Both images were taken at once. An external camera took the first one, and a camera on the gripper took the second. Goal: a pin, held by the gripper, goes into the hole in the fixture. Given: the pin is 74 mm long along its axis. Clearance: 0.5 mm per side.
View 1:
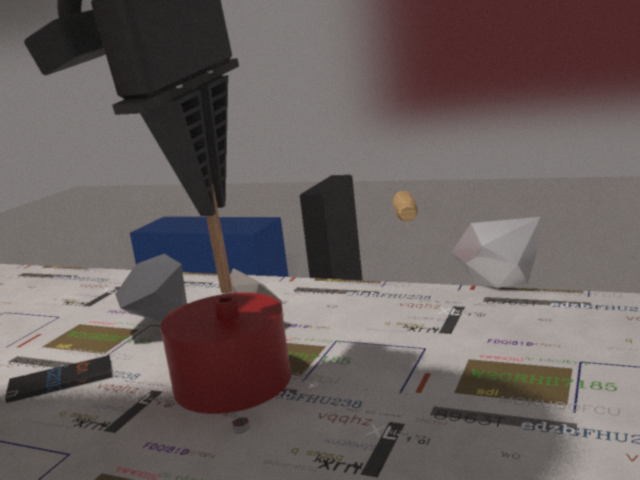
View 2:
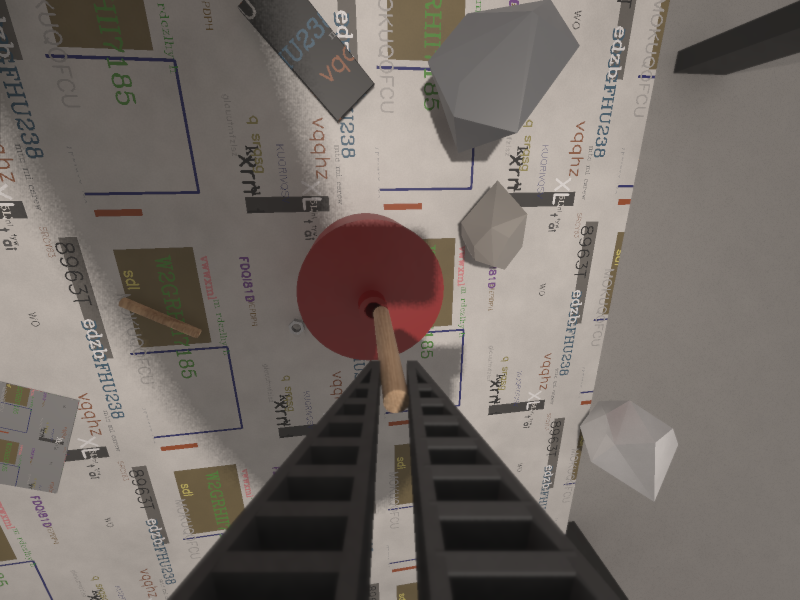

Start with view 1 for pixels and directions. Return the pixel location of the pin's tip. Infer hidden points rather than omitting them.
(226, 290)
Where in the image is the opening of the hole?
(225, 299)
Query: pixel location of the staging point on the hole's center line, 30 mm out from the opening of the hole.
(218, 257)
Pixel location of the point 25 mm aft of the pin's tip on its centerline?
(220, 256)
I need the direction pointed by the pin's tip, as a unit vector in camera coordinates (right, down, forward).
[0.13, 0.94, 0.33]
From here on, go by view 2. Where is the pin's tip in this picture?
(381, 313)
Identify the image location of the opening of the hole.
(373, 310)
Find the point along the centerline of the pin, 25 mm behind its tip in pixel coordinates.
(384, 333)
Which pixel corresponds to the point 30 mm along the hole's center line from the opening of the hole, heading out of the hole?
(379, 334)
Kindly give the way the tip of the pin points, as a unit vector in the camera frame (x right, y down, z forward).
[-0.10, -0.30, 0.95]
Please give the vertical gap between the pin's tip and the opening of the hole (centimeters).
0.51 cm
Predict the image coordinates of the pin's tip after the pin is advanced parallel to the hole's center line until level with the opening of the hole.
(380, 310)
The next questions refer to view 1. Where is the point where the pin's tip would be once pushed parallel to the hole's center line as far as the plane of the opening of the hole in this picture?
(227, 297)
